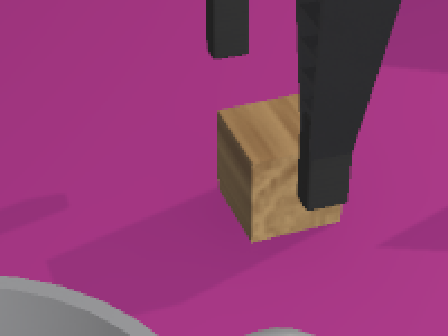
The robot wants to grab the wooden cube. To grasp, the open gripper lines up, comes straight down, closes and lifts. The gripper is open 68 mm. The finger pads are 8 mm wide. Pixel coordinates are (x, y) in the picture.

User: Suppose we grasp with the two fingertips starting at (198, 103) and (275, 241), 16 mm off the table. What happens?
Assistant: It's held firmly, and lifts cleanly.
